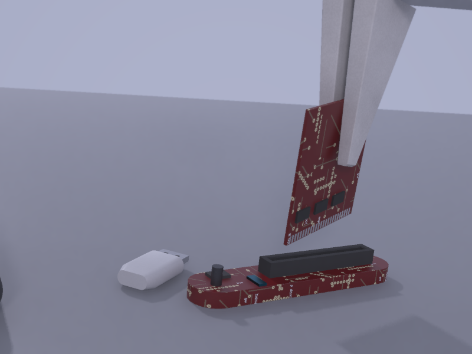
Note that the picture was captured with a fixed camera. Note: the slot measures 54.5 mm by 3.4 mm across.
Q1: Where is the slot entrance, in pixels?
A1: (318, 253)

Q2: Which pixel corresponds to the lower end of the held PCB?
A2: (319, 228)

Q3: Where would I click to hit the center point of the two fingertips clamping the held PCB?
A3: (336, 163)

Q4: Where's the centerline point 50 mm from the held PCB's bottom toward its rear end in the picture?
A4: (338, 122)

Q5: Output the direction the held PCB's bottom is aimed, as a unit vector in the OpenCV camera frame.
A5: [-0.12, 0.92, 0.38]

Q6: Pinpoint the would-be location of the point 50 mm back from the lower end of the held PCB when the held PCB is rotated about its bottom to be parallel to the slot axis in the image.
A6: (333, 118)

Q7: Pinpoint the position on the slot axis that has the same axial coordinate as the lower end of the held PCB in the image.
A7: (322, 223)

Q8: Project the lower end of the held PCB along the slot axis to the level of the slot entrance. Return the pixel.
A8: (315, 258)

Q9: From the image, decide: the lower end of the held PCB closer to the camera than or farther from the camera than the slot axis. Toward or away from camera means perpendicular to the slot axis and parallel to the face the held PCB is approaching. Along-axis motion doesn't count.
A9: Closer

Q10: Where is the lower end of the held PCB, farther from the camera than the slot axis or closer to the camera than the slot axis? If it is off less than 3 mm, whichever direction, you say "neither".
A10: Closer

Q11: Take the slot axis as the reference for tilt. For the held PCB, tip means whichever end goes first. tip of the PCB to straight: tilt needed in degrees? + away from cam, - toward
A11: -8°

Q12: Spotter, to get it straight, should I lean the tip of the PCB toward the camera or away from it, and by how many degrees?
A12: Toward the camera, 8°

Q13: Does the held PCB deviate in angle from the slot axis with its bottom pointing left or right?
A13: Left

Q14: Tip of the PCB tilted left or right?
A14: Left

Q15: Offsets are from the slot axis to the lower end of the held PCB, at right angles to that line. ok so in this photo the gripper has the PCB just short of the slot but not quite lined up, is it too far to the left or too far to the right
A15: too far to the left

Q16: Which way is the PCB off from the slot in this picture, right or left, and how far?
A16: Left, 1.3 mm

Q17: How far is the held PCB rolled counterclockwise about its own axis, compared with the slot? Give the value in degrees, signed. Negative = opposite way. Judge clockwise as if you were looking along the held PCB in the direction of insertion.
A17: +19
